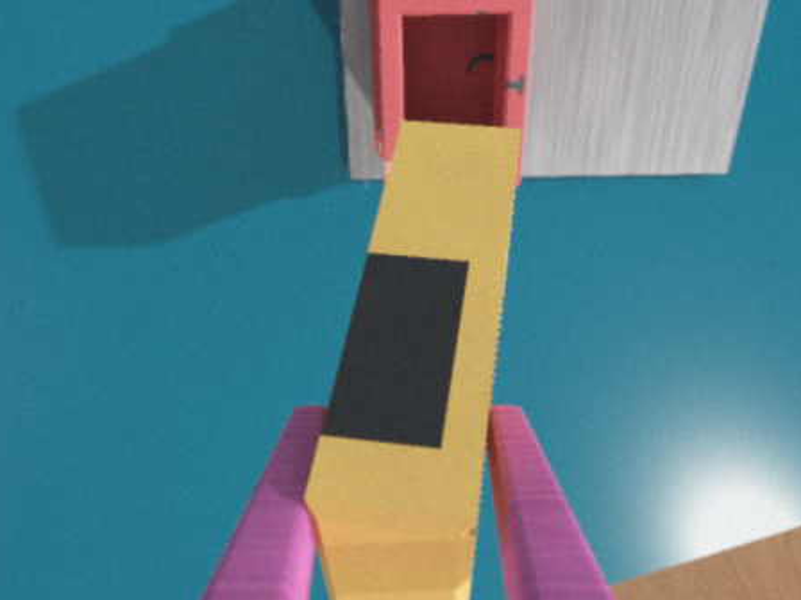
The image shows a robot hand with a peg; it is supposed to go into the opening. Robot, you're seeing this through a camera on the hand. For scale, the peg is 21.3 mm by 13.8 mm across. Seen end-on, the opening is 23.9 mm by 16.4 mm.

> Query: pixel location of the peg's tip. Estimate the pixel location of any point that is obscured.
(459, 193)
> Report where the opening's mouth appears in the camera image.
(453, 97)
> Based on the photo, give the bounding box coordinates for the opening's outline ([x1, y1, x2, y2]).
[401, 14, 509, 171]
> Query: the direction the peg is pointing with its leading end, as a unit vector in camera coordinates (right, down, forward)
[0.15, -0.81, 0.57]
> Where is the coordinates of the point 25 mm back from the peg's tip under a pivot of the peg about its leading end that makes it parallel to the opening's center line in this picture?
(472, 287)
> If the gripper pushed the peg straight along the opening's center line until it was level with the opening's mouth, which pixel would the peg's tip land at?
(447, 108)
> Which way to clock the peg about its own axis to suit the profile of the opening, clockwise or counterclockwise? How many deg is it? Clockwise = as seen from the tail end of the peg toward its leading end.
1° counterclockwise
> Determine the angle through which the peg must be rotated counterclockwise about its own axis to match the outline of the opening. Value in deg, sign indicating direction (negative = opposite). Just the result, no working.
1
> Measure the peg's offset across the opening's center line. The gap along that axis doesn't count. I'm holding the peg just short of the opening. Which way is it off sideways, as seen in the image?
Left.
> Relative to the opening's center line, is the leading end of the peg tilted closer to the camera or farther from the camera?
closer
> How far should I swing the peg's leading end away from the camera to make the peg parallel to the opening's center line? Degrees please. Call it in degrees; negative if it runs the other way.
15
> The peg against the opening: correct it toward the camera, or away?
toward the camera
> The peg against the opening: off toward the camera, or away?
away
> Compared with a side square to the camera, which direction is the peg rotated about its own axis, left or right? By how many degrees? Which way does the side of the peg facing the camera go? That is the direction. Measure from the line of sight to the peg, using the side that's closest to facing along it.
6° left
